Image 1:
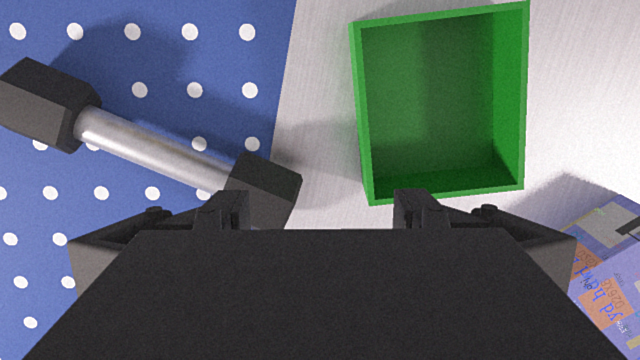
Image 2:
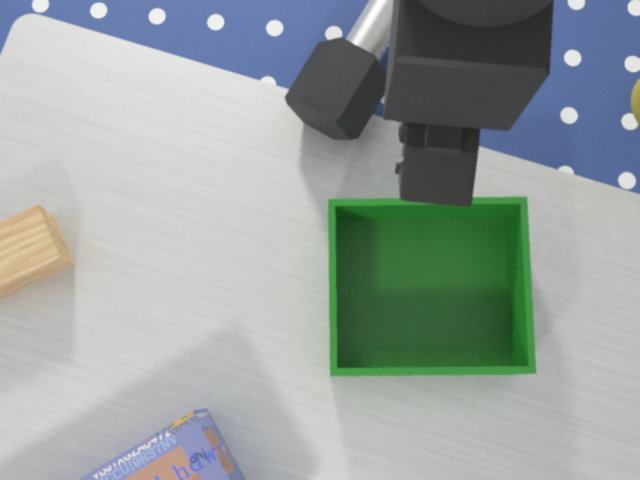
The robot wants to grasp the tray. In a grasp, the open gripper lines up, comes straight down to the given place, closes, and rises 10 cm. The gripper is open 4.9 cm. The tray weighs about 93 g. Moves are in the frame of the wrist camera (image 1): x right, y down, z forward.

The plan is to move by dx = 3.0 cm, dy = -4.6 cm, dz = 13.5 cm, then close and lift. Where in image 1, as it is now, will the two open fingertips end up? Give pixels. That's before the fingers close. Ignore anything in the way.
[328, 130] and [403, 129]

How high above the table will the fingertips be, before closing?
2.2 cm

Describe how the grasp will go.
It's held firmly, and lifts cleanly.
